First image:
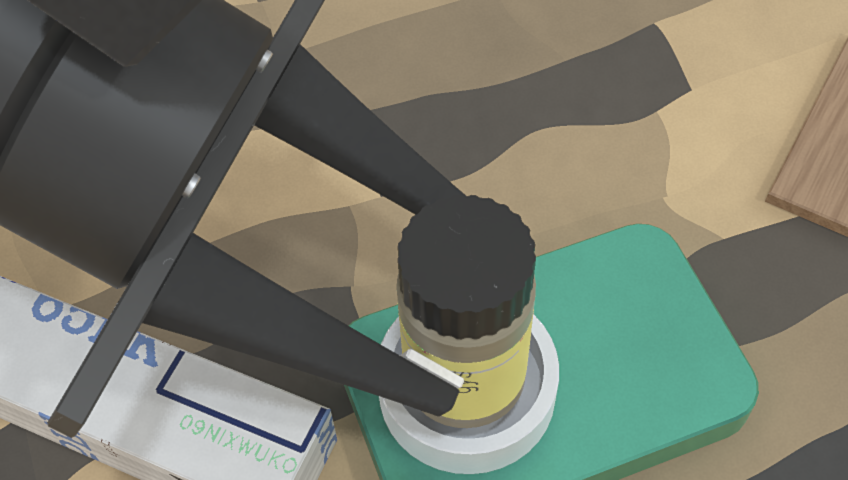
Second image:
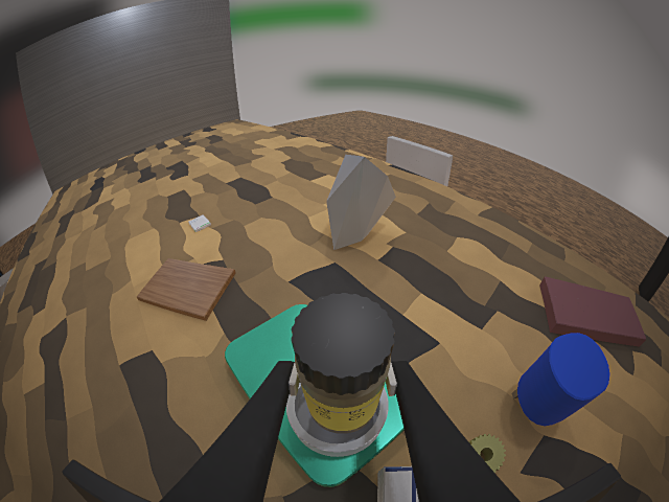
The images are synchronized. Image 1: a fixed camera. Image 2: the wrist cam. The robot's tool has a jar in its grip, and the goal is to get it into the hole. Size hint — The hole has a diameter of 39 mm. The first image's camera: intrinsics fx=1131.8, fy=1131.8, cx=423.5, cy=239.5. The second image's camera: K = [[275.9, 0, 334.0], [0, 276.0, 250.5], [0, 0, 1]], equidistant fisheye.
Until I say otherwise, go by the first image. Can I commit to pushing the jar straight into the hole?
Yes. It's lined up and straight, so push it straight in.
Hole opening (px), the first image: [467, 367]
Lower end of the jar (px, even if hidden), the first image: [464, 375]
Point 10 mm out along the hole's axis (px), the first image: [467, 349]
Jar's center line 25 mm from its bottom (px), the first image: [465, 329]
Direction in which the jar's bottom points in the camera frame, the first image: [0.02, 0.54, 0.84]
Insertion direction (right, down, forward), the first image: [0.02, 0.54, 0.84]
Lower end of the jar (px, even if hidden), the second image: [342, 403]
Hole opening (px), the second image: [337, 403]
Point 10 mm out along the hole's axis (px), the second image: [336, 395]
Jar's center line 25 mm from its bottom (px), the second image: [342, 381]
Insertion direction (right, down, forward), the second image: [0.02, 0.78, 0.62]
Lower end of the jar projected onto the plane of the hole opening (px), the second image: [342, 403]
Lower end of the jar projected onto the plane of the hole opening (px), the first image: [464, 375]

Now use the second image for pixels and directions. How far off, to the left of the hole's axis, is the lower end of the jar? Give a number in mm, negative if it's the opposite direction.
-2.4
